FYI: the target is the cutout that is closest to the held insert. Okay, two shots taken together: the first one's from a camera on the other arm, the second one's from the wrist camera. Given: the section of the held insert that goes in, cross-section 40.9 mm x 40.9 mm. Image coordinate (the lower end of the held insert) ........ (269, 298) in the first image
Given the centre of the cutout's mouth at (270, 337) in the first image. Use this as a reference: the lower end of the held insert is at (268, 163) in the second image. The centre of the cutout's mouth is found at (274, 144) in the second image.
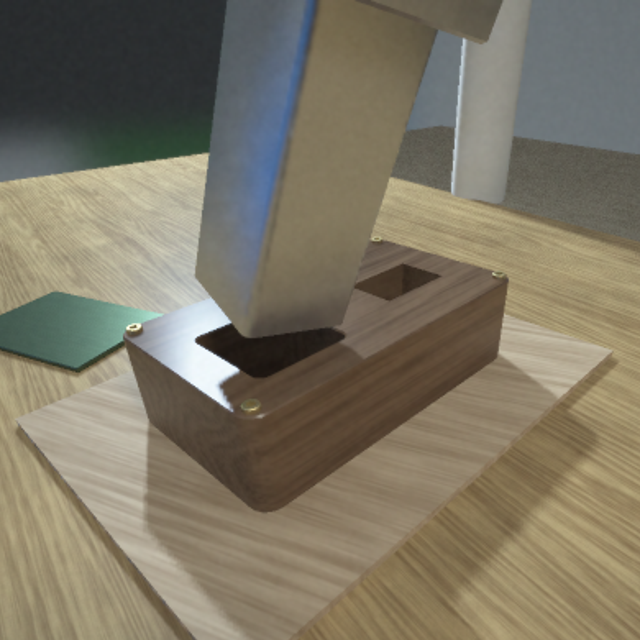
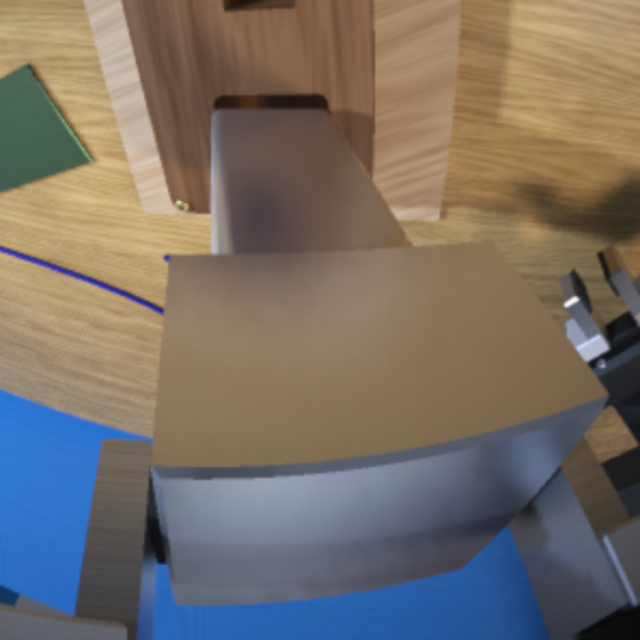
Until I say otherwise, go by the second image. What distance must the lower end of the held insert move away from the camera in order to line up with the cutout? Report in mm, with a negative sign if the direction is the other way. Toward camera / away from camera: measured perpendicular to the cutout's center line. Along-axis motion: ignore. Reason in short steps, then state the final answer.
The second image: tip at (268, 163), cutout at (274, 144)
The first image: tip at (269, 298), cutout at (270, 337)
Let g be the gap along the axis, d the offset away from the second image's camera, and s the offset to the right in the second image
s ≈ -0.5 mm
In the second image it looks 7.2 mm out along the axis: 0.58 g + 0.82 d = 7.2
In the first image it looks 13.7 mm out along the axis: 0.89 g - 0.15 d - 0.44 s = 13.7
Solving: g = 14.9 mm, d = -1.7 mm
Final answer: 1.7
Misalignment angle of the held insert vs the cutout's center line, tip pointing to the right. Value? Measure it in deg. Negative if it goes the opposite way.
-12
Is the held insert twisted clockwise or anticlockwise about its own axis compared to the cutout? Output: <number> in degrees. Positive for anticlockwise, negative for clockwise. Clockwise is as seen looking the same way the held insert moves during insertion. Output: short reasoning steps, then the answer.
Across its tip, its midline runs from (210, 164) to (325, 163)
Matched to the cutout, that would run from (211, 171) to (325, 155)
So it's rolled about 8° clockwise
Final answer: -8
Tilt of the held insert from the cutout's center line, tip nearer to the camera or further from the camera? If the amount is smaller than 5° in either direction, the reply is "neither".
Further
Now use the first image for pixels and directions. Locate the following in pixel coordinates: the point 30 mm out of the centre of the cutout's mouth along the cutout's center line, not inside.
(260, 259)
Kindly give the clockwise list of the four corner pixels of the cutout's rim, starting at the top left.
(192, 339), (279, 303), (349, 335), (259, 380)
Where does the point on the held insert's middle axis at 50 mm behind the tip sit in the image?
(300, 157)
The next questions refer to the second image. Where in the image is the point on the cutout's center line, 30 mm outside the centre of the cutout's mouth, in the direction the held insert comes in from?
(262, 195)
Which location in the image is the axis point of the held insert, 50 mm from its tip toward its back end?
(290, 245)
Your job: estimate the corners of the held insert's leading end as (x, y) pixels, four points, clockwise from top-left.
(211, 108), (330, 109), (319, 212), (210, 214)
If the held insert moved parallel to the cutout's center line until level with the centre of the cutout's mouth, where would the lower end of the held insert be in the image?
(274, 140)
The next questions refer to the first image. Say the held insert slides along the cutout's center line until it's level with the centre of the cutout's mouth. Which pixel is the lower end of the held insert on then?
(274, 335)
